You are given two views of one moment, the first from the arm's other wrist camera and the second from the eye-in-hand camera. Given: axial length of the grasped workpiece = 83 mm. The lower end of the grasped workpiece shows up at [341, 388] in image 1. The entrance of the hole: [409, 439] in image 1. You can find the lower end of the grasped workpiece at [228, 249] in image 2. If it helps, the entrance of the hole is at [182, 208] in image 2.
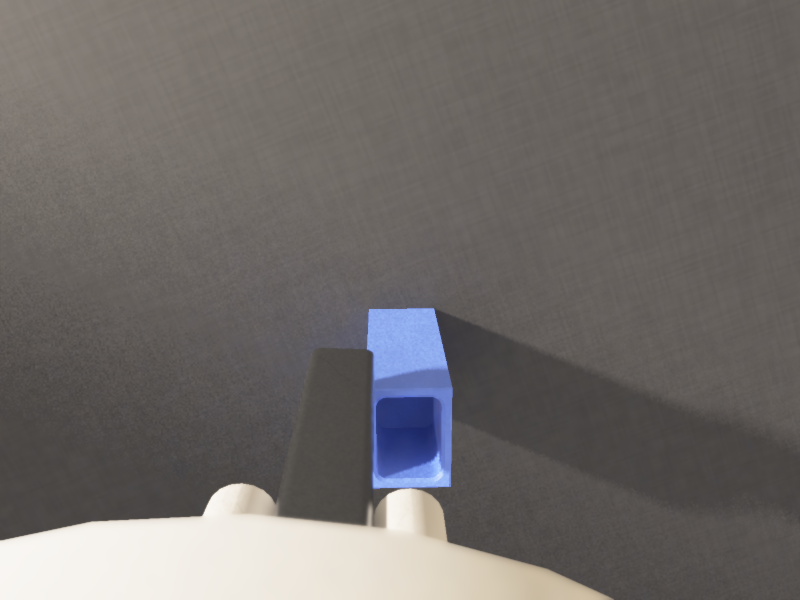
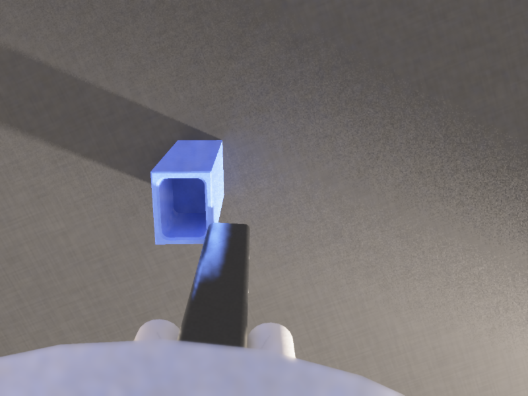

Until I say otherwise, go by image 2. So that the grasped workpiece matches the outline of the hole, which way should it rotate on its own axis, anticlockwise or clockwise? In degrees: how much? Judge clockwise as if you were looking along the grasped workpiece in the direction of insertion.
3° anticlockwise

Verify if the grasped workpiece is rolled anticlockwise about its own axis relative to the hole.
no

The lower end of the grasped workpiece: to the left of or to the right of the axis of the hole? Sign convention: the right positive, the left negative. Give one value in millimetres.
16.6

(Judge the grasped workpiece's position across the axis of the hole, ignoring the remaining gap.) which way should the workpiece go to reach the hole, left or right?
left

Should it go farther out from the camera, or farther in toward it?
Farther in toward the camera, 8.3 mm.

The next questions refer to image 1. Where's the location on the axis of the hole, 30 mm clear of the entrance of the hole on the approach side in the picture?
[415, 518]

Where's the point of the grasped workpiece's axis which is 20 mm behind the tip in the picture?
[337, 432]

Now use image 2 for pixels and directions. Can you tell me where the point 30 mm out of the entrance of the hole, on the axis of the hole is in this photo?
[166, 244]

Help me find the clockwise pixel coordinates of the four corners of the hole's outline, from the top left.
[157, 179], [204, 178], [206, 237], [161, 238]

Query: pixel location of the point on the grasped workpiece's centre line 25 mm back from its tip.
[223, 285]

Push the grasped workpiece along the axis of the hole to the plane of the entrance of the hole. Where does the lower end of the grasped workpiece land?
[228, 247]

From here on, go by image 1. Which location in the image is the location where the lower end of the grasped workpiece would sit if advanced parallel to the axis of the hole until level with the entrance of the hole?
[342, 384]
